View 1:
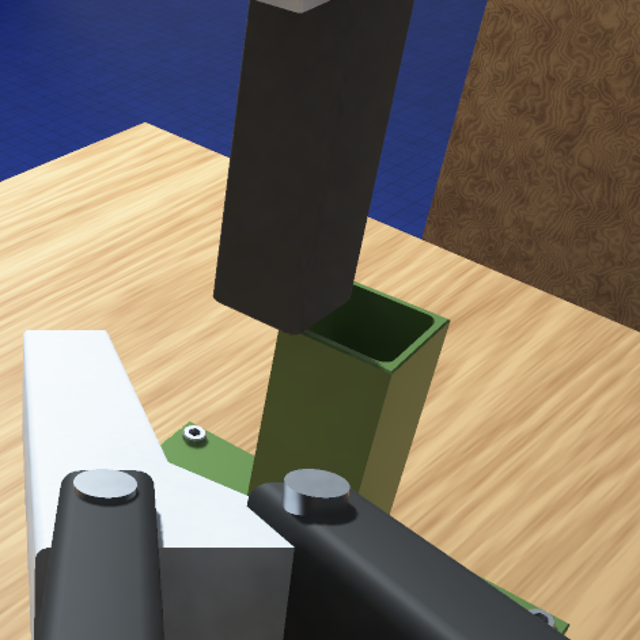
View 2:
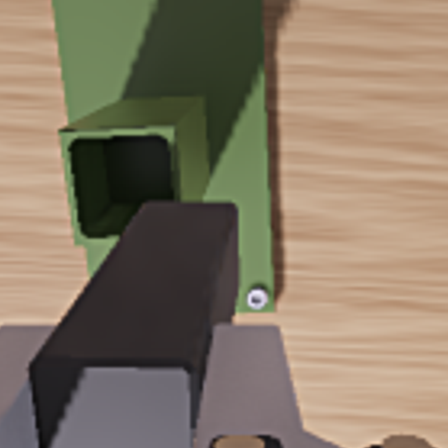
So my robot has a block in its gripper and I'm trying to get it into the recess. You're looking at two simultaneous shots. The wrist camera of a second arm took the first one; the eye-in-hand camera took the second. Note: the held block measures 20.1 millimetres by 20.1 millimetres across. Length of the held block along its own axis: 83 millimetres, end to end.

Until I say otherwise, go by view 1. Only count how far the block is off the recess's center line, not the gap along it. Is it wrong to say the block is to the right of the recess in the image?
Yes
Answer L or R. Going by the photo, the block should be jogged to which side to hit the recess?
R
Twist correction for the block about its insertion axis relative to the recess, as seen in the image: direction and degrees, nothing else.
counterclockwise 2.5°
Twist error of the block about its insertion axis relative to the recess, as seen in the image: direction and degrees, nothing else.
clockwise 2.5°
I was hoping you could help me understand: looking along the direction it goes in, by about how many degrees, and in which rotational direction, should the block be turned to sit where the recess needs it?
2.5° counterclockwise
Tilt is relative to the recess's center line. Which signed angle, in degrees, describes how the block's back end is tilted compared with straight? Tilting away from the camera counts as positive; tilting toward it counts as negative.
+1.8°
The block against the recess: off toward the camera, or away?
toward the camera
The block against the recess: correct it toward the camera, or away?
away
